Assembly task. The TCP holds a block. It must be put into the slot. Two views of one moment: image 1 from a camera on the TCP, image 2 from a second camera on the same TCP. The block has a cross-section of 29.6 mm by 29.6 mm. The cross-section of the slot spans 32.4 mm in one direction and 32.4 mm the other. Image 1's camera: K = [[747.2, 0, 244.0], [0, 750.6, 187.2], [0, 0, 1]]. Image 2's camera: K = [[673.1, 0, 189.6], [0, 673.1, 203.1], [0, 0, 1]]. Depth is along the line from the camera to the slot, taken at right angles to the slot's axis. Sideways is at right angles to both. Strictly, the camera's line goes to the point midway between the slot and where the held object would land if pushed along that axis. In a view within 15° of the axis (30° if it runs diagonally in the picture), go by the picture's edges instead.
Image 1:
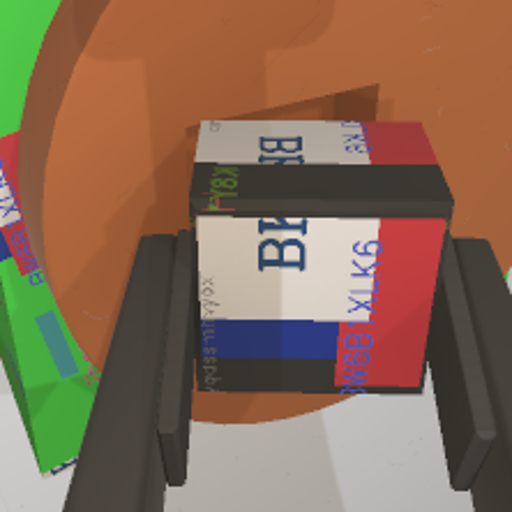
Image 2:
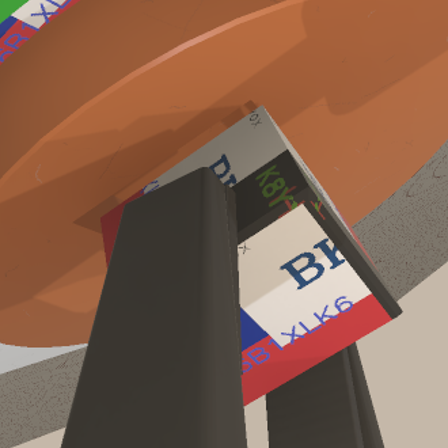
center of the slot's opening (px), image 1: (284, 199)
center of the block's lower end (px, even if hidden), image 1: (306, 210)
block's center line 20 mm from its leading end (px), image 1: (314, 297)
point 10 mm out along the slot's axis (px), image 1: (319, 232)
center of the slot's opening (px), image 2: (201, 191)
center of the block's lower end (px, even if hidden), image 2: (229, 218)
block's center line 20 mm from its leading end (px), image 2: (264, 305)
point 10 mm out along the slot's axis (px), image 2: (227, 241)
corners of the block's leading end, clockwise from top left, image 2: (108, 214), (258, 109), (340, 221), (206, 306)
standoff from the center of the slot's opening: 7.1 mm
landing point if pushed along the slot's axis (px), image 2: (210, 183)
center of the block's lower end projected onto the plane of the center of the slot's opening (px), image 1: (281, 188)

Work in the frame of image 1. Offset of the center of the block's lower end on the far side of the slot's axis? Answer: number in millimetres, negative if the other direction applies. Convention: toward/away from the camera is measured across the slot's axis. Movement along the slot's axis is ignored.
-2.2

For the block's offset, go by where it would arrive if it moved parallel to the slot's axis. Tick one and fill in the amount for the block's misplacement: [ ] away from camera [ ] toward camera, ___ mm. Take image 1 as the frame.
Toward camera, 2.2 mm

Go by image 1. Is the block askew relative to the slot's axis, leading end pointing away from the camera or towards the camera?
away

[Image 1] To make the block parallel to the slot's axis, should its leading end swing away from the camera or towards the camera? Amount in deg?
towards, 20.4°

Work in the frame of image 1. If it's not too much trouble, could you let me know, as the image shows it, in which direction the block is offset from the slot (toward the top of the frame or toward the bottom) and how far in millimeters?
Toward the top of the frame, 1.0 mm

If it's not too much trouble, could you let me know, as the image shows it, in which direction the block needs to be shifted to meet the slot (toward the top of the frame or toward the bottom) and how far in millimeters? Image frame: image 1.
Toward the bottom of the frame, 1.0 mm

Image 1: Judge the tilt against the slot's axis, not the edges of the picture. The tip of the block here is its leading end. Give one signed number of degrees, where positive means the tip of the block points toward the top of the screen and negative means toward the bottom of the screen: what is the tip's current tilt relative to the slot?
21.2

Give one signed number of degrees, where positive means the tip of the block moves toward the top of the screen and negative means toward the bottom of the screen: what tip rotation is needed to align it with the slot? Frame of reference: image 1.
-21.2

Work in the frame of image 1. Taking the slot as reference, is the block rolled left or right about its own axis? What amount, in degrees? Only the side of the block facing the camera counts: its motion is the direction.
0.0°
